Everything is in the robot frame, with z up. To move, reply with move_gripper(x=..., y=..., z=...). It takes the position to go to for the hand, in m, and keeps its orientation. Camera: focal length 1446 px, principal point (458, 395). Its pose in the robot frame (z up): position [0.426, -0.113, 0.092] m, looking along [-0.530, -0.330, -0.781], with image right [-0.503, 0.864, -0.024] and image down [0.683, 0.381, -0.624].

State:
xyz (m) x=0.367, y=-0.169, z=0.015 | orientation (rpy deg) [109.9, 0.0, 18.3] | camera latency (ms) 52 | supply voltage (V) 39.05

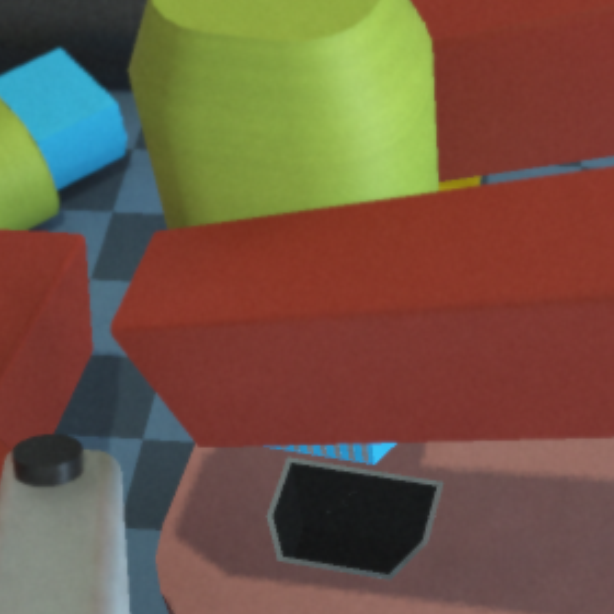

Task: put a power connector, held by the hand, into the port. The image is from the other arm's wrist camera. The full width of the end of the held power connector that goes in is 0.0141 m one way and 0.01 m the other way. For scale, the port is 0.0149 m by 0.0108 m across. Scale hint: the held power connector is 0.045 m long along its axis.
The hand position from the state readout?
x=0.367, y=-0.169, z=0.015
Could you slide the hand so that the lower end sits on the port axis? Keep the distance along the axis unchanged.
move_gripper(x=0.367, y=-0.169, z=0.015)
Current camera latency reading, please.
52 ms
